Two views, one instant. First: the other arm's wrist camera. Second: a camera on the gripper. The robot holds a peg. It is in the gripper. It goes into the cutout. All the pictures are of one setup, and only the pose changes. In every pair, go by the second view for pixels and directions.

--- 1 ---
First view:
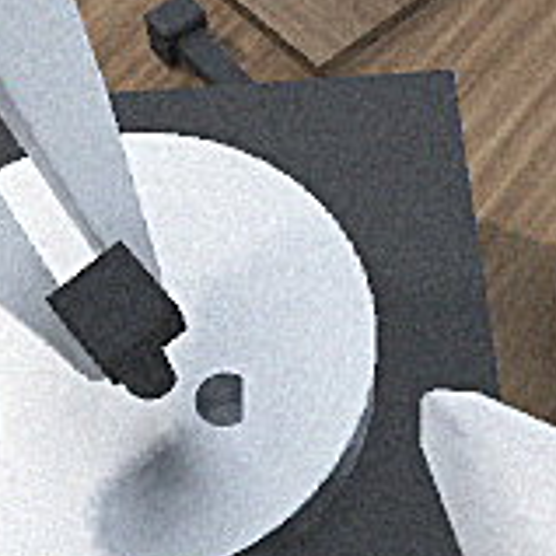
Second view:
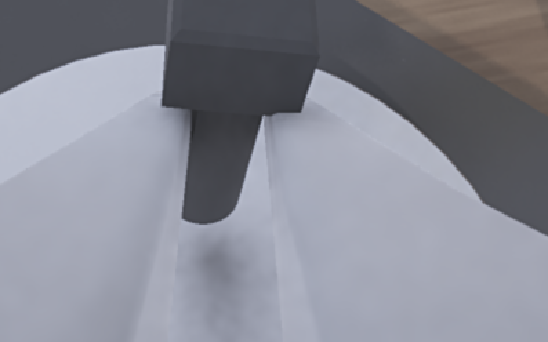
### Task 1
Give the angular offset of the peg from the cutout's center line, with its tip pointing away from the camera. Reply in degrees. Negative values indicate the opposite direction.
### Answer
-7.0
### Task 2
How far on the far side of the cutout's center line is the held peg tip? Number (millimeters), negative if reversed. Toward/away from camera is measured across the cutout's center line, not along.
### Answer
-9.5
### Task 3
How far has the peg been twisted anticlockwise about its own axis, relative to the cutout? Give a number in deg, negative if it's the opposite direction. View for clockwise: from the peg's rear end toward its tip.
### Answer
37.5
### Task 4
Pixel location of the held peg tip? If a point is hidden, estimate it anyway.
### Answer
(200, 190)
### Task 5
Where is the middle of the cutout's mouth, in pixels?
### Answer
(137, 182)

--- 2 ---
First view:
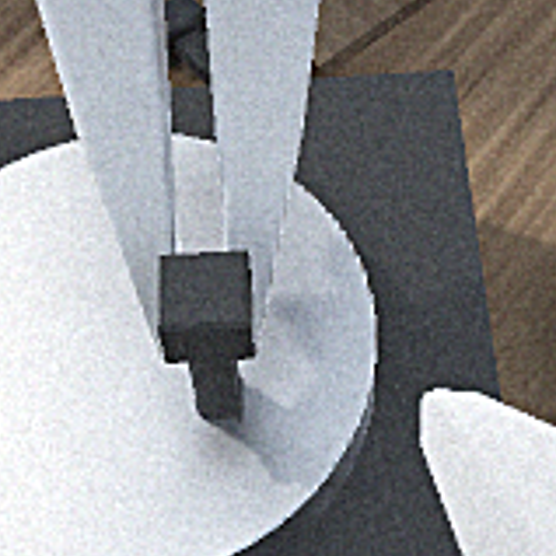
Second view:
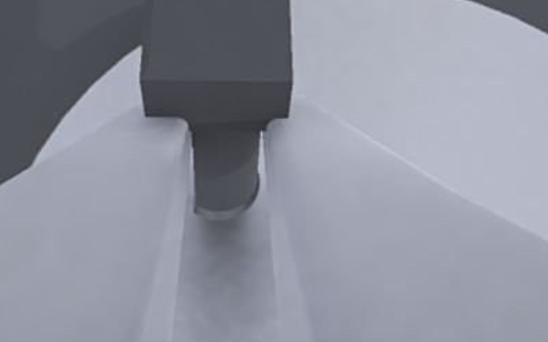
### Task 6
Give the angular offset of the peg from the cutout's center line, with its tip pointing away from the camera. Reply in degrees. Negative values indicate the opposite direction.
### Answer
0.0
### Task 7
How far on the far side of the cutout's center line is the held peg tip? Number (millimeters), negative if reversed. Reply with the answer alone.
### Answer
0.0
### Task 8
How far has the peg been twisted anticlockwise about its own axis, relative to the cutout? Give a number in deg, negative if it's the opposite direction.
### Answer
0.0
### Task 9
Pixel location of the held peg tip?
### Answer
(218, 176)
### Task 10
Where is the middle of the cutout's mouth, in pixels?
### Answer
(218, 181)

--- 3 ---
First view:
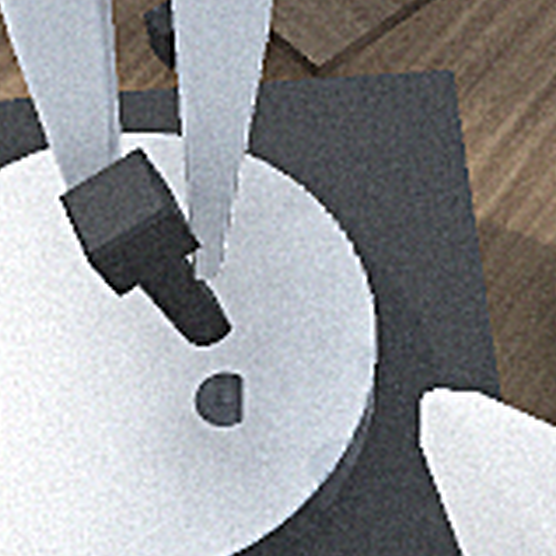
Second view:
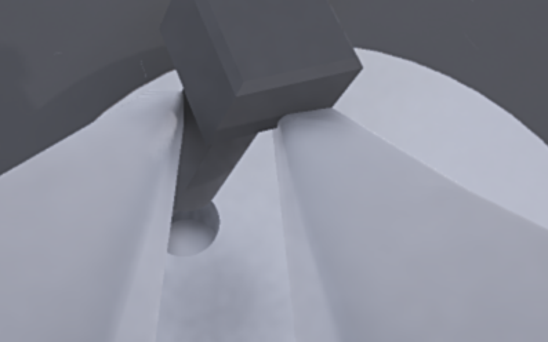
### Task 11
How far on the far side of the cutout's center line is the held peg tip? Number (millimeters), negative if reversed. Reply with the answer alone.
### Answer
-3.6
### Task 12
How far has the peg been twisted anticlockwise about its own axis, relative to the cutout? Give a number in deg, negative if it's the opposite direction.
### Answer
23.0
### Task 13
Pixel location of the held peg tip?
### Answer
(182, 175)
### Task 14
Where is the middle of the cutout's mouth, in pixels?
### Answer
(184, 222)

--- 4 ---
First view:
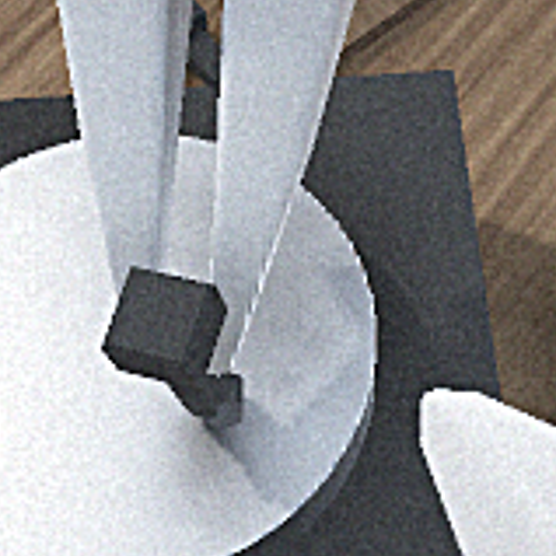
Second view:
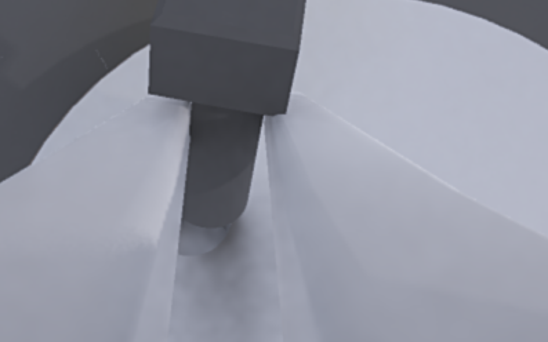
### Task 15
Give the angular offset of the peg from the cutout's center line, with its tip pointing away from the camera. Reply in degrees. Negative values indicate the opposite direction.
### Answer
-8.8
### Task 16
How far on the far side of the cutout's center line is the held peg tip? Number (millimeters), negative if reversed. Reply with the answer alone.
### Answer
0.9
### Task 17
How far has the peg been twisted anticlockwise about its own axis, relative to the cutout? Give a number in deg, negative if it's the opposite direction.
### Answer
-20.0
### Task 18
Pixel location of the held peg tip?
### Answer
(208, 195)
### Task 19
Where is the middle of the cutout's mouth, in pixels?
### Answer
(190, 215)

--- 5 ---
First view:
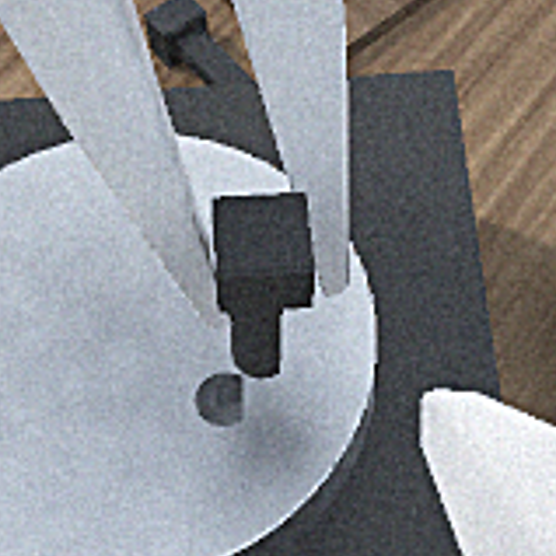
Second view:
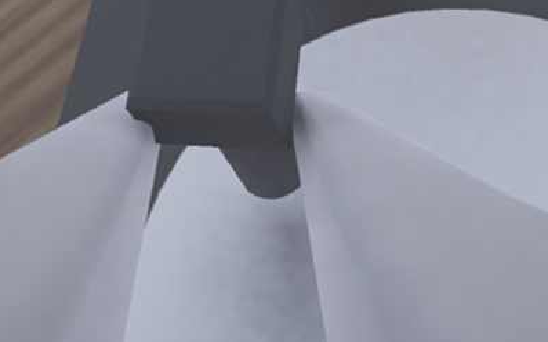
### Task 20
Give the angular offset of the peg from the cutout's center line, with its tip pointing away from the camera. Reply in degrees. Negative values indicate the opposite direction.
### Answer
-1.5
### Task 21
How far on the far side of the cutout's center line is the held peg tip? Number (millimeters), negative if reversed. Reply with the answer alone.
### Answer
2.8
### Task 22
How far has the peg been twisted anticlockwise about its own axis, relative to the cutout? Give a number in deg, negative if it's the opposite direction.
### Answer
2.6
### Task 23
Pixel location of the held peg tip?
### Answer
(272, 162)
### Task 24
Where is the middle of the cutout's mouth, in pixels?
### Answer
(335, 199)
